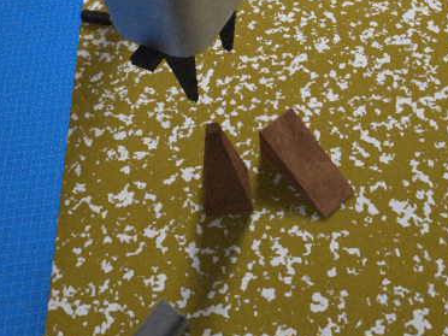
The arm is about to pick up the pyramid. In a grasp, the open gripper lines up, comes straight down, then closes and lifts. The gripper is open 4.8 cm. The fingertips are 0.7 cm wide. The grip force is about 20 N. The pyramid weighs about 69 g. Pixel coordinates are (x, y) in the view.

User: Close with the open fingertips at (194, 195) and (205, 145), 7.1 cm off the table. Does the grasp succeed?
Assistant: No
